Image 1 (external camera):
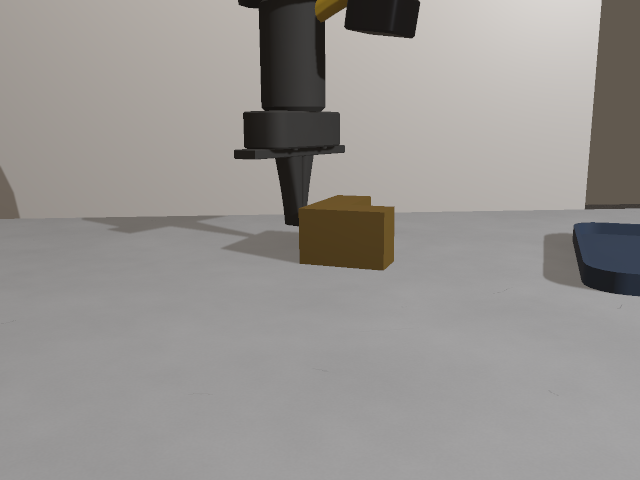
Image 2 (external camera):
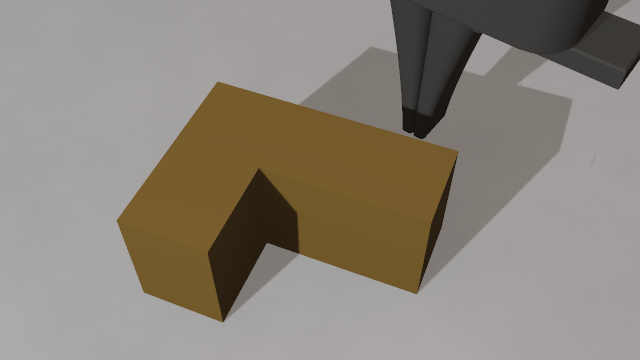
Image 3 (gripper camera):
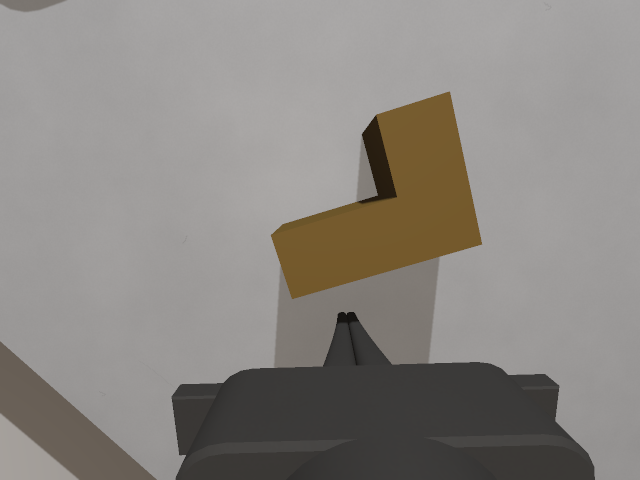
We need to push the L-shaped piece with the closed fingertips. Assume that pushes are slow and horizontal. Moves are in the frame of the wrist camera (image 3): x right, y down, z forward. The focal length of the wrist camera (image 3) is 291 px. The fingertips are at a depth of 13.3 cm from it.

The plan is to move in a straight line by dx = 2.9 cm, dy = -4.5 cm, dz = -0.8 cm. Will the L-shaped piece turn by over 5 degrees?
Yes

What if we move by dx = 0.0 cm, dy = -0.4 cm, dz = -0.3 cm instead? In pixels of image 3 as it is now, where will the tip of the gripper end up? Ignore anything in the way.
[347, 319]

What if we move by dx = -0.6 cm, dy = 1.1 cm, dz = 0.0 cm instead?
[333, 350]
